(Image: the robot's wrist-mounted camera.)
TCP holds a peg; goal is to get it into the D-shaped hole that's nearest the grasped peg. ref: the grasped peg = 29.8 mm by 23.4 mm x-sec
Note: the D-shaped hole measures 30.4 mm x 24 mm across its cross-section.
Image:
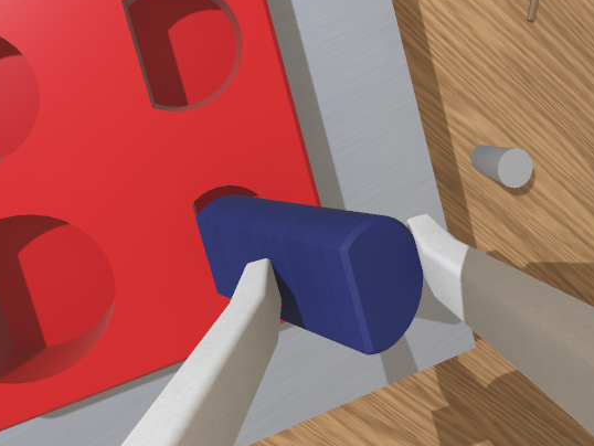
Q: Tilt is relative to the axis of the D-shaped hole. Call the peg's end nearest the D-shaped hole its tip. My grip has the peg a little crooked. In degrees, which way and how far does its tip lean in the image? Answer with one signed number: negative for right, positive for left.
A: 26°
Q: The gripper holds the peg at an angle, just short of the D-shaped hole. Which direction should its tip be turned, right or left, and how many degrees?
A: Right, 26 degrees
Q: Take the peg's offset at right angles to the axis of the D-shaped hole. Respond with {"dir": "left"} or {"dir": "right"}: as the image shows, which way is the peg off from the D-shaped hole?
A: {"dir": "left"}
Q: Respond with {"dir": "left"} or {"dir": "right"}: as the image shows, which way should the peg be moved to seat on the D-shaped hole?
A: {"dir": "right"}
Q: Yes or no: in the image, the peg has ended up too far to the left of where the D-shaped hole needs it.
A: Yes
